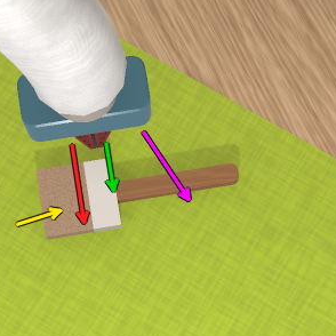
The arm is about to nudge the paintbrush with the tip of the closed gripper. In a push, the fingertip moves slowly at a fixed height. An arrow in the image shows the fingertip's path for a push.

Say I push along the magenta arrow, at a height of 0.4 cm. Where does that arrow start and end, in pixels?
From (143, 132) to (188, 199)

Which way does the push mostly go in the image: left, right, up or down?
down

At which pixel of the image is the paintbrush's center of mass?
(113, 193)

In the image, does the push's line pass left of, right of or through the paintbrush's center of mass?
Right of it

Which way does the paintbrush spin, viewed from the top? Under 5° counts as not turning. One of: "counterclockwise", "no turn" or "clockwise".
clockwise
